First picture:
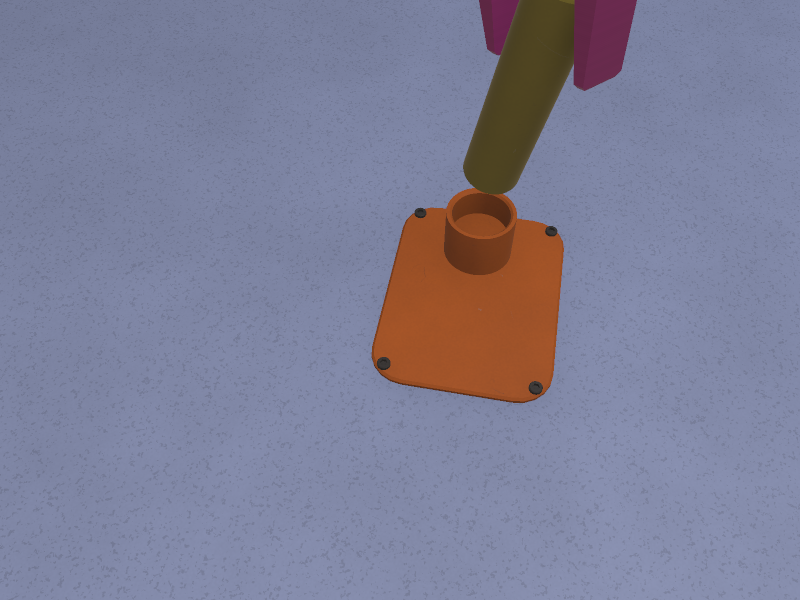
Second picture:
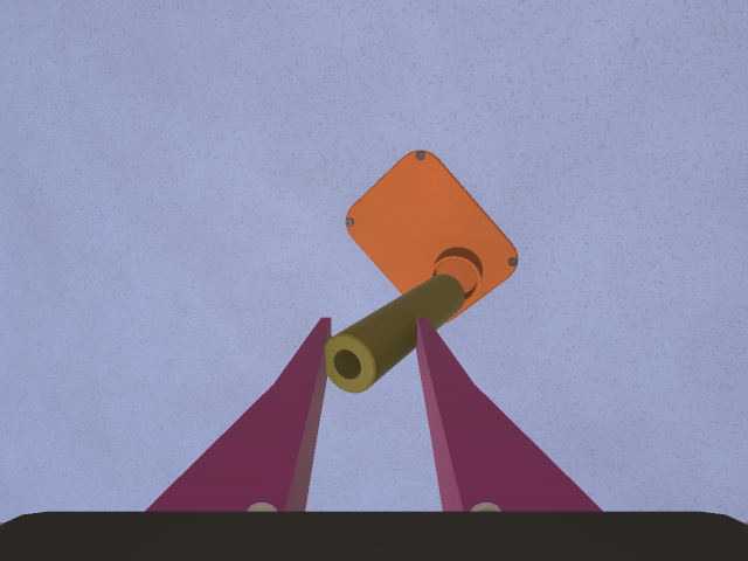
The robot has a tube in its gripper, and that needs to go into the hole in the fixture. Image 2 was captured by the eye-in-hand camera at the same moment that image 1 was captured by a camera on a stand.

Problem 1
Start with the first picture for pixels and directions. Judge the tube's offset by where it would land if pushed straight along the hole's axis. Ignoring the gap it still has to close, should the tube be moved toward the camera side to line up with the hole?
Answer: No
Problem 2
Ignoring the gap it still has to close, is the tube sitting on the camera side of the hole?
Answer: Yes
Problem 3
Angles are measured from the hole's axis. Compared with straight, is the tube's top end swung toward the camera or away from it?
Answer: The top end is swung toward the camera.
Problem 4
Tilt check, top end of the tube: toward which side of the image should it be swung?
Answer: Left
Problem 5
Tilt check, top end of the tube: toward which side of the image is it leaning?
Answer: Right
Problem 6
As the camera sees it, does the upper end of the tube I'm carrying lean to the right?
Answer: Yes
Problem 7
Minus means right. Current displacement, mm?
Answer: -1.6 mm
